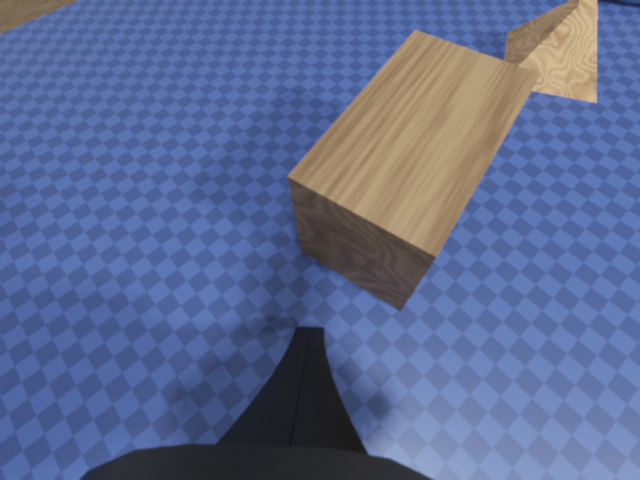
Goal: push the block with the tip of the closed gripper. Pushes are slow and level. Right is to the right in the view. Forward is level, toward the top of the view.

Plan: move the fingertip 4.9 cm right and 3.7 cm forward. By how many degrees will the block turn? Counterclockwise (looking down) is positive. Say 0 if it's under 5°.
18
